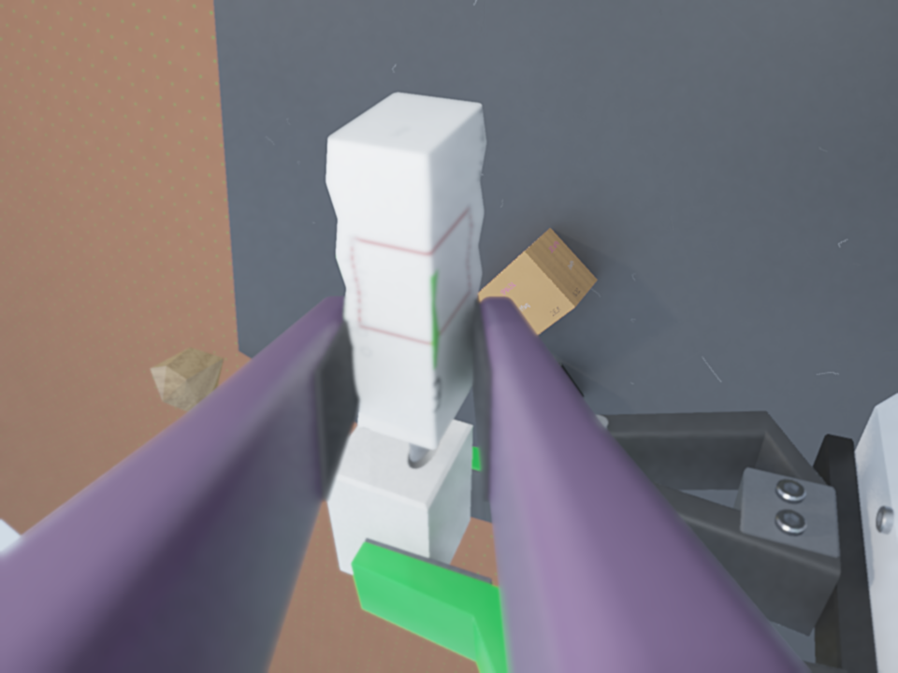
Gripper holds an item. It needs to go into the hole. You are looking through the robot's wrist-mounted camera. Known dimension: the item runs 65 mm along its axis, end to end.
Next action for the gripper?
It's lined up and straight, so guide it straight in.
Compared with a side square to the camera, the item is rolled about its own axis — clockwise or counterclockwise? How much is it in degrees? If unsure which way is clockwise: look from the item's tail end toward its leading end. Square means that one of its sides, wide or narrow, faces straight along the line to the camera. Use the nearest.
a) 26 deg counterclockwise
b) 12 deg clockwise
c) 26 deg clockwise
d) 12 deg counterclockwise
c
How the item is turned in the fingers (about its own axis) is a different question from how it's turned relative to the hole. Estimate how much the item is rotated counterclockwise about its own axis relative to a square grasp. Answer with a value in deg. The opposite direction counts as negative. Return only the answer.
-23
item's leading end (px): [423, 444]
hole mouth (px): [424, 447]
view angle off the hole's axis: 42 deg
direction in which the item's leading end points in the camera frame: [0.00, 0.79, 0.62]
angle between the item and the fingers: 69 deg
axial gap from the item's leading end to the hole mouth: 1.1 mm
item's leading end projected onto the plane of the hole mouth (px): [423, 448]
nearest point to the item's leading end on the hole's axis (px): [424, 444]
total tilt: 0 deg
